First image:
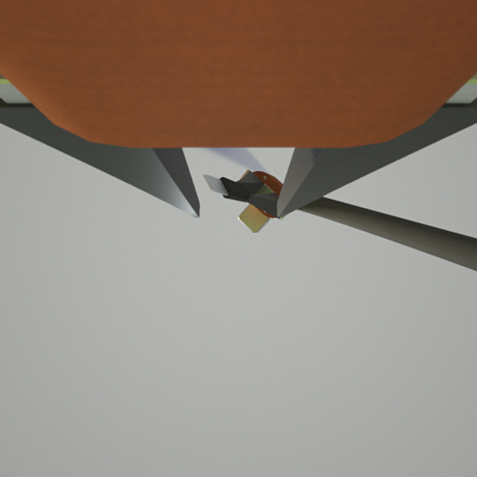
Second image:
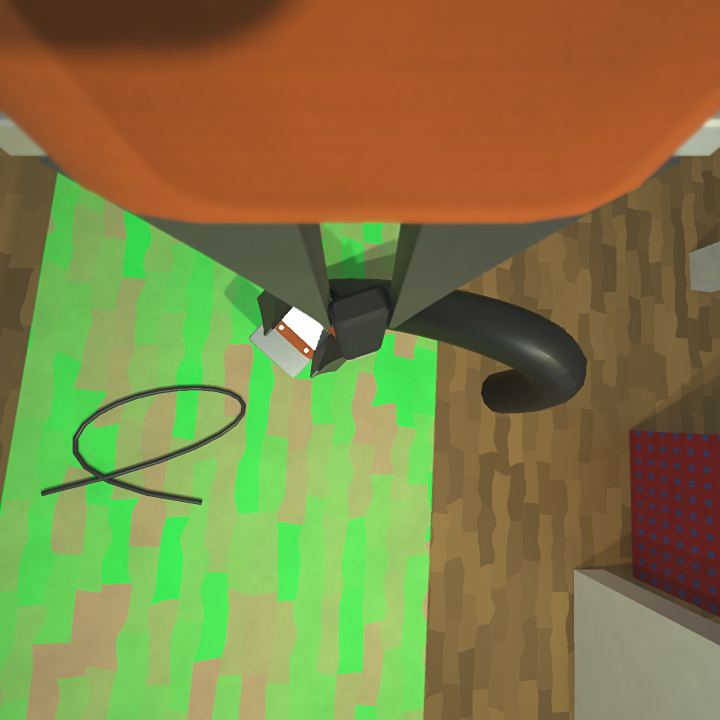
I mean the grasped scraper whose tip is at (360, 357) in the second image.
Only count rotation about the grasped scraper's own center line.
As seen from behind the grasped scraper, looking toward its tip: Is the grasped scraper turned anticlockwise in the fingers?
Yes
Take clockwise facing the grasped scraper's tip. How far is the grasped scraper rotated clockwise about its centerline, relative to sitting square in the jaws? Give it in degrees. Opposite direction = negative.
19
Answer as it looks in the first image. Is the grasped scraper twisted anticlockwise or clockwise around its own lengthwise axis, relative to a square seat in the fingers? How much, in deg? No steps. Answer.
Clockwise, 19°
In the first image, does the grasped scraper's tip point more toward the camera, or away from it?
Toward
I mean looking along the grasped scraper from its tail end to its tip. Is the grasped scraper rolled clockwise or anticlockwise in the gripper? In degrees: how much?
Anticlockwise, 19°
